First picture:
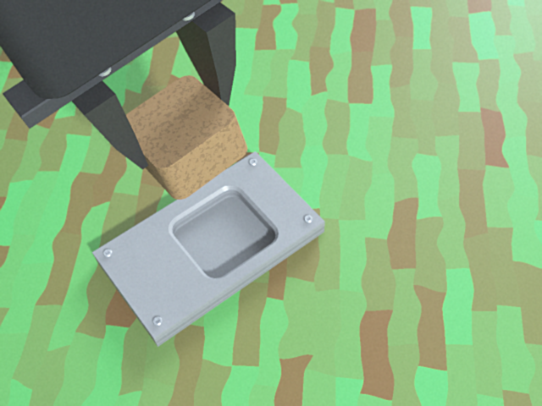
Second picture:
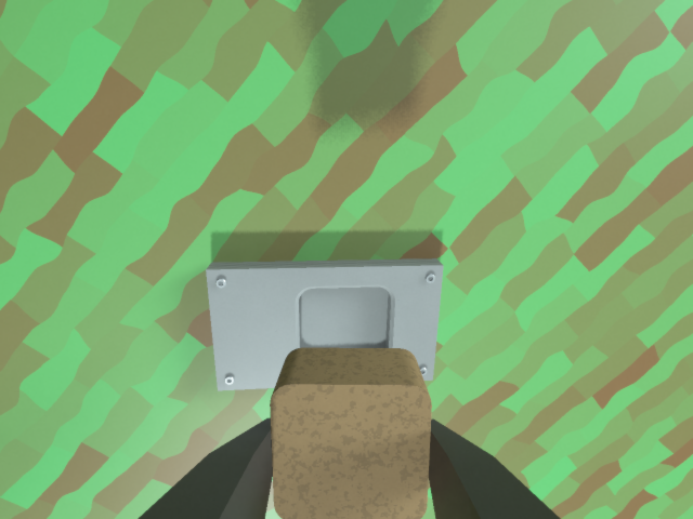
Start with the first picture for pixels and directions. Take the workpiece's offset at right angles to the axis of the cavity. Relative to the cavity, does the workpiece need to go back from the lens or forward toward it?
Forward toward the lens, 3.5 mm.

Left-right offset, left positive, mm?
6.3 mm

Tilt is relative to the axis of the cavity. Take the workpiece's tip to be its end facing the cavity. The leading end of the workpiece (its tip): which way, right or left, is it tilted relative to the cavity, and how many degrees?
Right, 9°

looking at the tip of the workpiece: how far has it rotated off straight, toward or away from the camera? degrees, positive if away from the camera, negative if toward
-3°
